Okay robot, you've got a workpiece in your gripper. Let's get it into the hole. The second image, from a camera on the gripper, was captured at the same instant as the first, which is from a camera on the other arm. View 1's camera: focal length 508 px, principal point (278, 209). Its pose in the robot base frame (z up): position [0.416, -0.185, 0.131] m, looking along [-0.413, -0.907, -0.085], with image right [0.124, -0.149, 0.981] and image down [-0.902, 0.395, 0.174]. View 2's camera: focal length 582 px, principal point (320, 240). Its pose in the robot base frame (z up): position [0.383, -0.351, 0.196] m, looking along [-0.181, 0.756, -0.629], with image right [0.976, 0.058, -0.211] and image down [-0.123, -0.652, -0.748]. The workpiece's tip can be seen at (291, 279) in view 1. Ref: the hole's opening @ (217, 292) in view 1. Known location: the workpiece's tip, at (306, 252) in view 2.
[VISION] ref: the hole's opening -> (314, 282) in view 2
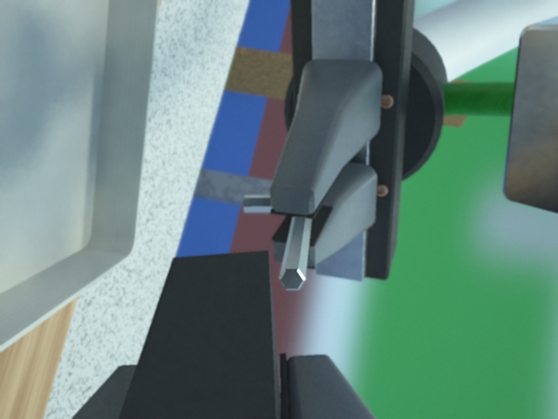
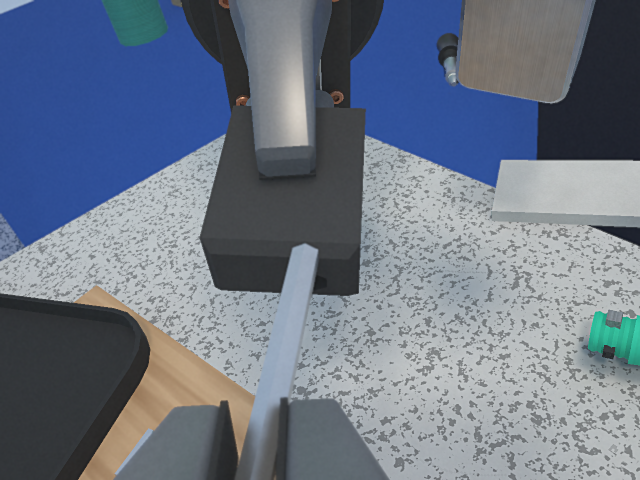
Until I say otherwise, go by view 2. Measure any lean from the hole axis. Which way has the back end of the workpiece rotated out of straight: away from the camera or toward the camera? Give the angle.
Toward the camera, 7.1°
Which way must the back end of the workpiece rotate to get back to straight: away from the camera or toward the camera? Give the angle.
Away from the camera, 7.1°
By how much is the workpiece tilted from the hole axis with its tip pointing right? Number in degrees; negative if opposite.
4.6
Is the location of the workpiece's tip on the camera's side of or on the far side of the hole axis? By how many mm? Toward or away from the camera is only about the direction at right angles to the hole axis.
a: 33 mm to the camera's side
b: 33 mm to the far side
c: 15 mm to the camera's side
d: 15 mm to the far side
c
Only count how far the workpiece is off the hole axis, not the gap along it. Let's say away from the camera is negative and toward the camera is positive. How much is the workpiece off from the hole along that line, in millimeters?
+15 mm
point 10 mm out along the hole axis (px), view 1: (220, 267)
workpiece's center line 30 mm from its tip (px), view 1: (300, 228)
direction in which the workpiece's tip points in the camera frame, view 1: [-0.10, 0.31, -0.94]
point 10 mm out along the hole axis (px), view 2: (309, 324)
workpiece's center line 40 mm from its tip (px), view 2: (258, 463)
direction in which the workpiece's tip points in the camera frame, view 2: [0.14, -0.69, 0.71]
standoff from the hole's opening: 4 mm
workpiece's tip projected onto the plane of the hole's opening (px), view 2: (307, 237)
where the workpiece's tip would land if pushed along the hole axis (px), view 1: (293, 289)
